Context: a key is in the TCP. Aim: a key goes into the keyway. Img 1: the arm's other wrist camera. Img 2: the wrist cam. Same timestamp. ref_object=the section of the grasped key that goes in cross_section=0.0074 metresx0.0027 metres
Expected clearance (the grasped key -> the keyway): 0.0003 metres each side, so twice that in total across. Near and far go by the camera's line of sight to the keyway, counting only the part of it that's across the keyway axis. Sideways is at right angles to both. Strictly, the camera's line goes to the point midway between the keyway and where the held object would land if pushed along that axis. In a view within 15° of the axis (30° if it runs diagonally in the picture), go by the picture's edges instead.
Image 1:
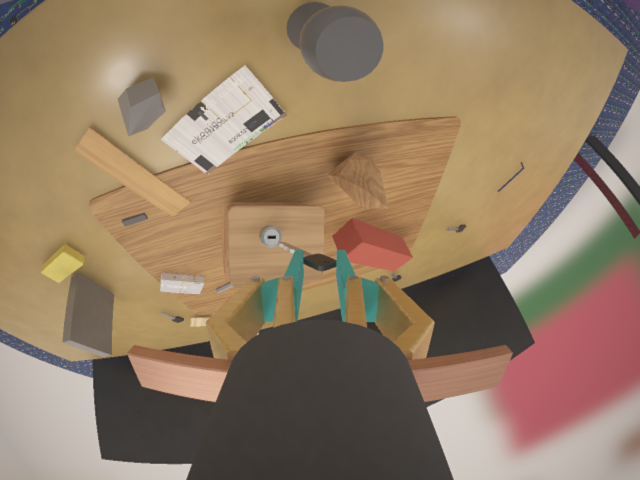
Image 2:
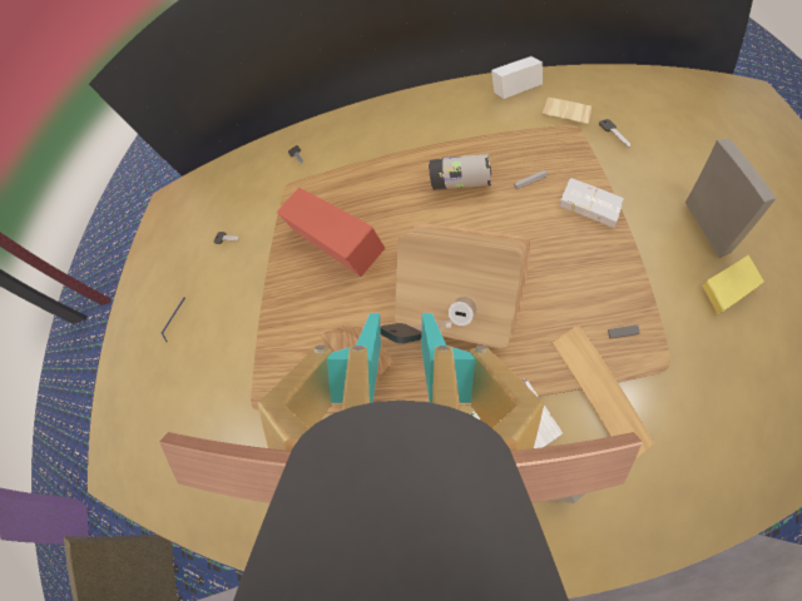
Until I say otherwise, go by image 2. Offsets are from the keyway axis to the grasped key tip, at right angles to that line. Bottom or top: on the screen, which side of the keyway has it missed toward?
top
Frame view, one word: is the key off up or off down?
up
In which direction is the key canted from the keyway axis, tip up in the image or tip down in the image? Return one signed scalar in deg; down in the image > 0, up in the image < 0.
10
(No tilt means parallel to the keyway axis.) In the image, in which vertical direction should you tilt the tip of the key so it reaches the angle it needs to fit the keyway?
Up
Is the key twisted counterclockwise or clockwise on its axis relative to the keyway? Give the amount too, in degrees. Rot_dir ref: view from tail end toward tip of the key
Hard to tell from this view: probably between 5 degrees clockwise and 23 degrees counterclockwise. I'd look again from closer, or from another side.
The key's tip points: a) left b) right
b
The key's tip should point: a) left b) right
a
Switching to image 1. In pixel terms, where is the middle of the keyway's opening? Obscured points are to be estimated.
(271,237)
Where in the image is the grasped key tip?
(278,243)
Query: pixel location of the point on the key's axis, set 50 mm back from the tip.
(327,265)
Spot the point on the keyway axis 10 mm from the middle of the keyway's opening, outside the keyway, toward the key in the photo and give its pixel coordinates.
(274,239)
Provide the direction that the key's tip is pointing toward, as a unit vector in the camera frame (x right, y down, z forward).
[-0.74, -0.28, 0.61]
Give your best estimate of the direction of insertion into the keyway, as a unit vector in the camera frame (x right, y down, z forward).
[-0.41, -0.16, 0.90]
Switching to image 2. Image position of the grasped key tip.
(451,323)
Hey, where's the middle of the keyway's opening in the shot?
(460,313)
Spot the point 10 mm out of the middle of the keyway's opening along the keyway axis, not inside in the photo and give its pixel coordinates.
(456,319)
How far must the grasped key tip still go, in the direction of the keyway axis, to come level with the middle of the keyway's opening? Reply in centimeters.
2.1 cm
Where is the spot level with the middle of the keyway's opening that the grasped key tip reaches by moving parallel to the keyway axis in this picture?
(460,311)
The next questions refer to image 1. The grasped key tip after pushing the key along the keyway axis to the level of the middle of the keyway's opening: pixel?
(272,239)
